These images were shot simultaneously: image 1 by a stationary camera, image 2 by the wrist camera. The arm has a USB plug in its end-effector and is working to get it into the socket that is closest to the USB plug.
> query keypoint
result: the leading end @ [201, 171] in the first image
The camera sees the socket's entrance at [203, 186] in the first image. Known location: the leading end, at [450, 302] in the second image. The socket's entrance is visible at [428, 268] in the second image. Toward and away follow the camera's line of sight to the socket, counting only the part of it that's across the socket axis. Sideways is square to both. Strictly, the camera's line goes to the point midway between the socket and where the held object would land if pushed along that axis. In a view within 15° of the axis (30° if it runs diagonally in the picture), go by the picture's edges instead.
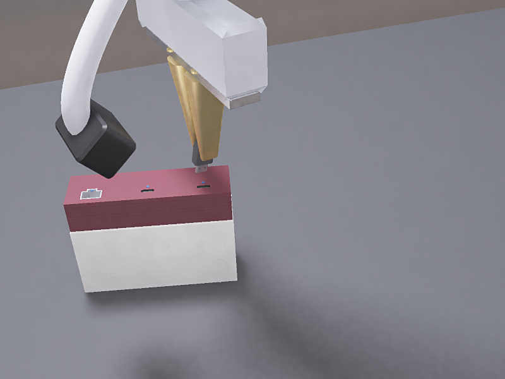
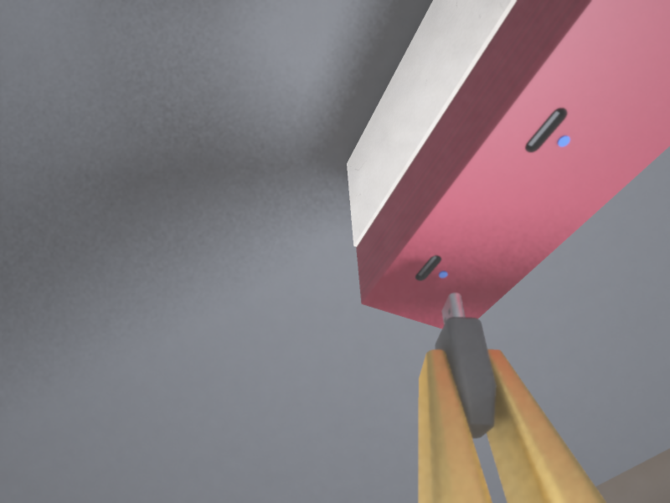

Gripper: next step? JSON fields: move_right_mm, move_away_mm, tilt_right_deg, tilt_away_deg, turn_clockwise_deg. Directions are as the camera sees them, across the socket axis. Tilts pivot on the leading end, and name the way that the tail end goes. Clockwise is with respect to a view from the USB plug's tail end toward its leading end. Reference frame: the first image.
{"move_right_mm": 0.6, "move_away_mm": -2.8, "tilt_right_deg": -10, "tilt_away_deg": 0, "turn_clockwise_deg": 25}
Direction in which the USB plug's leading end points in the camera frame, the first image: [-0.14, 0.81, 0.56]
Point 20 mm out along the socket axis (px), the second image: [449, 339]
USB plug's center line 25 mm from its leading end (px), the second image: [473, 427]
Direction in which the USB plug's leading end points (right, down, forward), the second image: [0.05, -0.76, 0.64]
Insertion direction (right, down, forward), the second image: [-0.01, -0.65, 0.76]
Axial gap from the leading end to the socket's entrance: 10.3 mm
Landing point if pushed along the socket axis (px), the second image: [439, 269]
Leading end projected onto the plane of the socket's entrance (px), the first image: [202, 184]
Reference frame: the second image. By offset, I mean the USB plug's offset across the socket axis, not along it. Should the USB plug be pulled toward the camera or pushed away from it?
pulled
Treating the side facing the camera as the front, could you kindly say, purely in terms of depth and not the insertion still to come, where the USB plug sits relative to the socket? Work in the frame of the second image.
Behind it
